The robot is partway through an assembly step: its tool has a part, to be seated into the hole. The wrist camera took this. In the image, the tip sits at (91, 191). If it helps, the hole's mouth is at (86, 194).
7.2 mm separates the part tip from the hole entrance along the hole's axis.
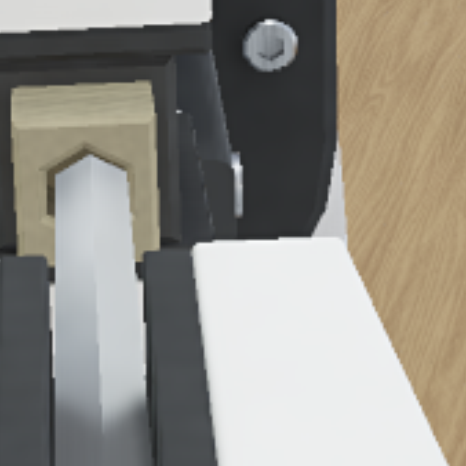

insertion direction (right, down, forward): [0.03, -0.31, 0.95]
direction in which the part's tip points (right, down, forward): [0.03, -0.31, 0.95]
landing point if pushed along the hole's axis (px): (88, 144)
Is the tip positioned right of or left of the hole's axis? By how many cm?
0.0 cm
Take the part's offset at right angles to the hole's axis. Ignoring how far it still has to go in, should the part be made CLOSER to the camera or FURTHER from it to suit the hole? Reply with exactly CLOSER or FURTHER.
FURTHER
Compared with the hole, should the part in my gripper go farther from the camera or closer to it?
It should go farther from the camera.
